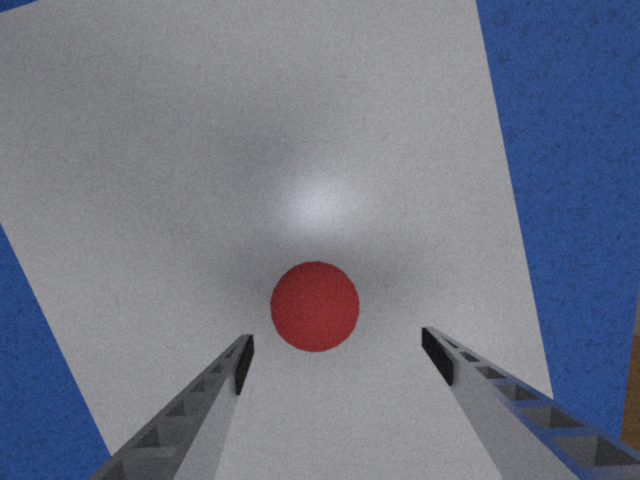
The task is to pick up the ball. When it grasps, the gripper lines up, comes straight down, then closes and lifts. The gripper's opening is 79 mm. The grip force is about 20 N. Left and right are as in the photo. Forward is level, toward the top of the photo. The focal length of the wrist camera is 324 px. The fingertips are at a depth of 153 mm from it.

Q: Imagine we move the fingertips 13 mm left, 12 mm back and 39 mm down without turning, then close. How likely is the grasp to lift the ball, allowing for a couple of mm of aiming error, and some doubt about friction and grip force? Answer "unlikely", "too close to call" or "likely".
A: likely

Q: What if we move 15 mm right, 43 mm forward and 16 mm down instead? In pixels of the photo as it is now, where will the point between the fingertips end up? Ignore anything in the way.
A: (365, 244)

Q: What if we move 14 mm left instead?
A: (308, 340)
